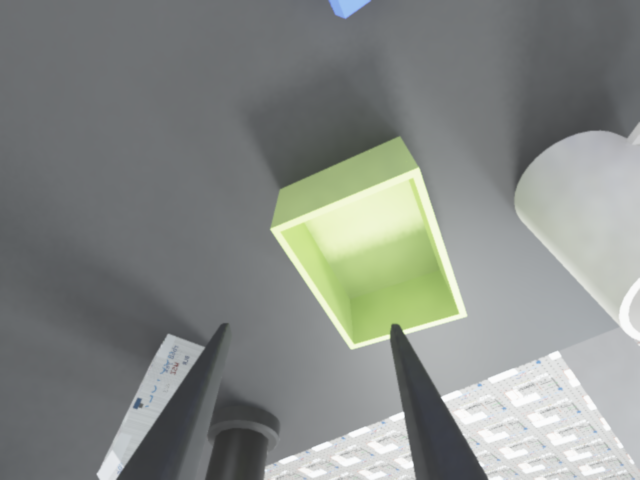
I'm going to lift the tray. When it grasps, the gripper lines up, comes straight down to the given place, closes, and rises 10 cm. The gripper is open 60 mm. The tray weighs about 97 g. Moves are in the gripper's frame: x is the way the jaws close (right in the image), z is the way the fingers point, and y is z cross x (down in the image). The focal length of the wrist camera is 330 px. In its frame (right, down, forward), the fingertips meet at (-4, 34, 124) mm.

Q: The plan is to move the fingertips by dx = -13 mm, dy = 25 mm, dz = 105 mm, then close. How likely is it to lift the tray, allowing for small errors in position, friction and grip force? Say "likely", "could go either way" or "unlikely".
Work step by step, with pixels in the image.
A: Open fingertips: (253, 231) and (341, 231)
Their height above the table: 23 mm
Way in: clear.
The fingers overlap it by 28 mm from their tips.
Width at the pads: 8 mm
Once gripped, the pads press on it head-on.
Weight: about 97 g
Center of mass: (372, 247), 56 mm horizontally from the middle of where it's gripped
The pads can hold that.
Answer: likely
